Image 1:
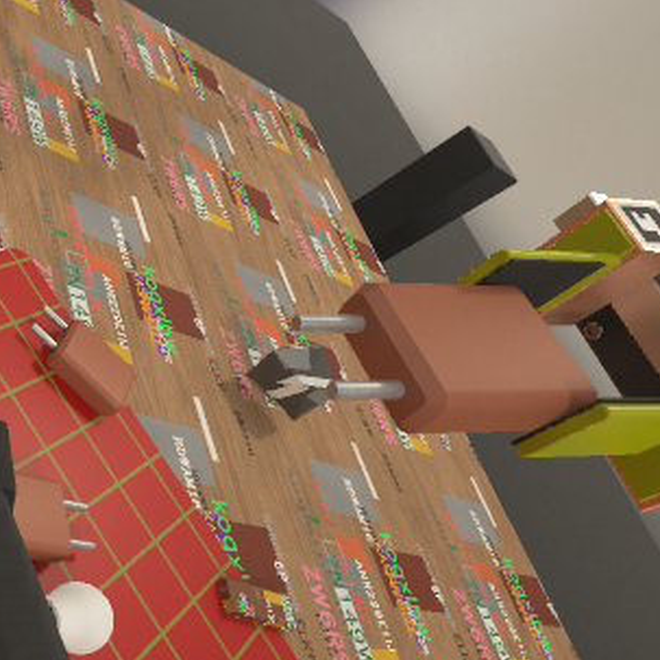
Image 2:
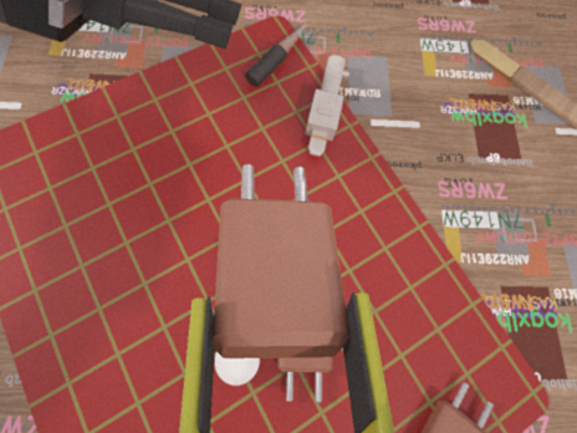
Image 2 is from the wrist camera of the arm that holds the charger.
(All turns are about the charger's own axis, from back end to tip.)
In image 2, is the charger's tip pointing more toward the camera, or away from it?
away
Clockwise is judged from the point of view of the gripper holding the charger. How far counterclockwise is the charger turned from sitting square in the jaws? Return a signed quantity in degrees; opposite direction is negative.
-5.0
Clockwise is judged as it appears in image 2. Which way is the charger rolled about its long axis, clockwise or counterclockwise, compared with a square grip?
clockwise
